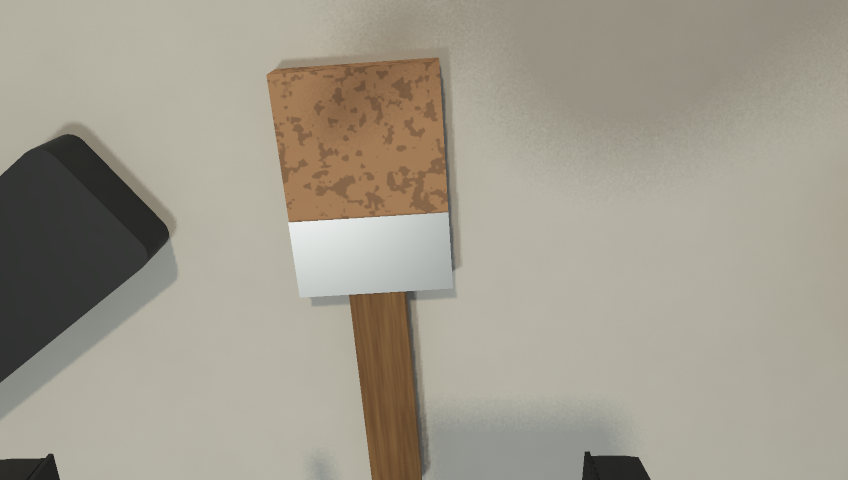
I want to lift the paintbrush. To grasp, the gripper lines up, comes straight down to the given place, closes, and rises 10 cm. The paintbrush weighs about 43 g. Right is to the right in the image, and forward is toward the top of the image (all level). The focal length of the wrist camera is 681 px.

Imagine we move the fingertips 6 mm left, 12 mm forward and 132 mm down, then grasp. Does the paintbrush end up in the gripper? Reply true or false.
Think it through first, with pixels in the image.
Open fingertips: [243, 156] and [478, 153]
Their height above the table: 2 mm
Way in: clear.
The fingers overlap it by 10 mm from their tips.
Width at the pads: 50 mm
Once gripped, the pads press on it about 5° from head-on.
Weight: about 43 g
Center of mass: [375, 264], 36 mm horizontally from the middle of where it's gripped
The pads can hold that.
Answer: true

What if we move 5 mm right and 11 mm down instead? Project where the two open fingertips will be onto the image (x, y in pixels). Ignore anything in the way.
[130, 429] and [602, 426]
